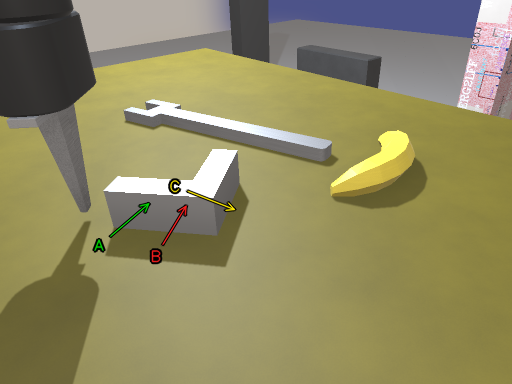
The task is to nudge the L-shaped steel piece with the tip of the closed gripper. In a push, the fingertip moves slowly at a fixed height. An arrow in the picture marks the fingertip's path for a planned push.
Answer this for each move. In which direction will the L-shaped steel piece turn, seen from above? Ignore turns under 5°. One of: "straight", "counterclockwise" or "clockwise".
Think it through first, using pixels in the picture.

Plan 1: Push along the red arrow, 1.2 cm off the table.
Center of mass: (188, 195)
Path: (162, 244) to (185, 206)
The line of the push goes through the center of mass.
That leaves almost no lever to turn it.
Answer: straight
